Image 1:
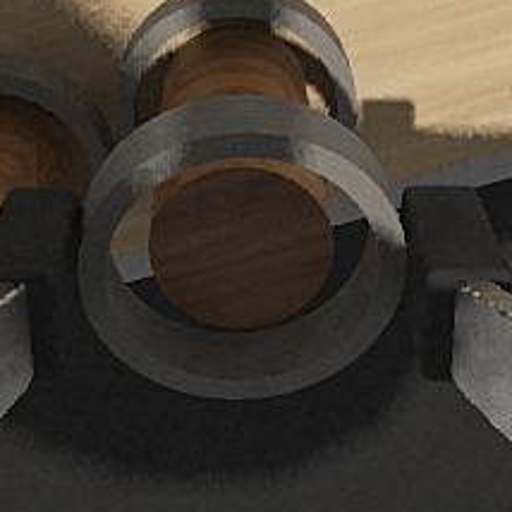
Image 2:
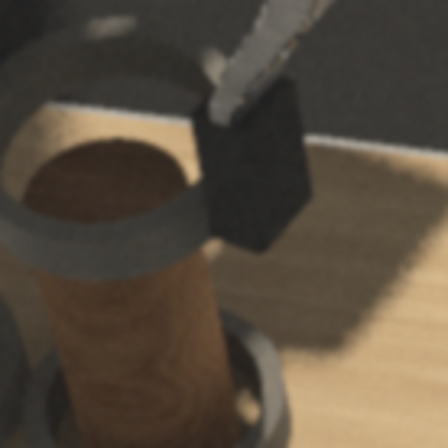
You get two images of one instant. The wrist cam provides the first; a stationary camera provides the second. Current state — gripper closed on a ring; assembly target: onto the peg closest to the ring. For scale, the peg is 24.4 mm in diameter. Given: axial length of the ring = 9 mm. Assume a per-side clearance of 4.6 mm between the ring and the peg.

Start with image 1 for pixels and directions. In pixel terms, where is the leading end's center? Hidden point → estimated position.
[238, 231]
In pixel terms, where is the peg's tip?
[241, 250]
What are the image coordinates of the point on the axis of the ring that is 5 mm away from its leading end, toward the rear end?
[241, 254]
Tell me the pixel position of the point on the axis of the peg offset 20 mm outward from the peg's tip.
[244, 336]
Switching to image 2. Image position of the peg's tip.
[105, 198]
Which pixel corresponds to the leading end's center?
[117, 168]
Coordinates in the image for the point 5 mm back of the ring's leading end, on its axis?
[110, 146]
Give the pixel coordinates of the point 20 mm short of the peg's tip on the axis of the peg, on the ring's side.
[81, 99]
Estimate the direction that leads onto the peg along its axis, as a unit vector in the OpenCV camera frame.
[0.04, 0.62, 0.78]
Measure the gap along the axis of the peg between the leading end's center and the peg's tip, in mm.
2.2
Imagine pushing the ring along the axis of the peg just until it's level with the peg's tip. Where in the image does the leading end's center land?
[119, 179]
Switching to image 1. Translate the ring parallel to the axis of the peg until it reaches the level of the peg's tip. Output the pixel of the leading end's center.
[238, 222]
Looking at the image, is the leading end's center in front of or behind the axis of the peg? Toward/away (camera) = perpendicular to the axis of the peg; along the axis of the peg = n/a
In front
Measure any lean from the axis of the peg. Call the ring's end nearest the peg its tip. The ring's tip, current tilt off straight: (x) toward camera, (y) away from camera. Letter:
x
